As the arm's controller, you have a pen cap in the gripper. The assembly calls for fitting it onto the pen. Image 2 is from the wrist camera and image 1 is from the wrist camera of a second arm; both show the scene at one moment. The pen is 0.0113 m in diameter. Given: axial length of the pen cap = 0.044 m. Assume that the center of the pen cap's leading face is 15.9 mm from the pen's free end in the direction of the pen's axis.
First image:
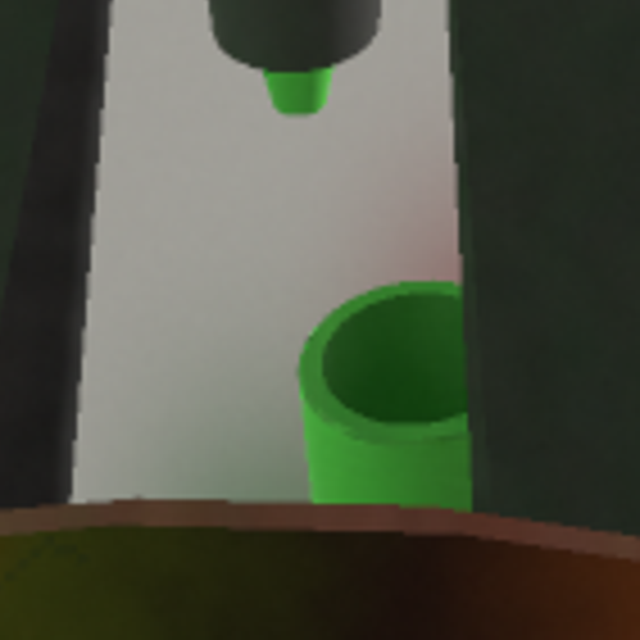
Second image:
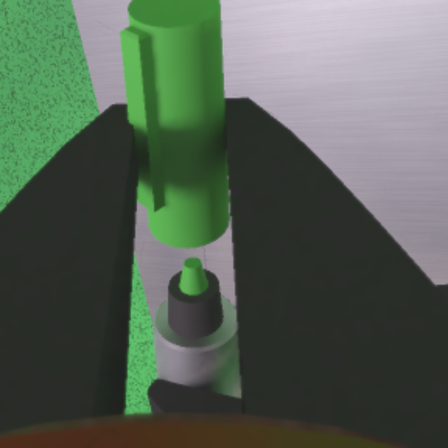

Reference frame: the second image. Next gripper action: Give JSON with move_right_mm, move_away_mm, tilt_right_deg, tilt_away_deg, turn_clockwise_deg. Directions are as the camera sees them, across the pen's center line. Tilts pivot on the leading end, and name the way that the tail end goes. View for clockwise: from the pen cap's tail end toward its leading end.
{"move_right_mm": 0.1, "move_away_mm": 7.9, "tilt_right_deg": 1, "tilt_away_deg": 3, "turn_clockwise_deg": 0}
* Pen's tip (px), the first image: x=299, y=99
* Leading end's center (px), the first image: x=416, y=356
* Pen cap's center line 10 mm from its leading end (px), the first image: x=429, y=489
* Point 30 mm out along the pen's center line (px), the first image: x=317, y=491
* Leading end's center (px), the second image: x=189, y=221
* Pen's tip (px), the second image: x=192, y=262
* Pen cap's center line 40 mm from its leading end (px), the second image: x=175, y=26
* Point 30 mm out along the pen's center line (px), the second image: x=184, y=131
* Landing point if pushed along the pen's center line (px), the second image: x=193, y=290
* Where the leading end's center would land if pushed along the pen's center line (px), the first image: x=409, y=139
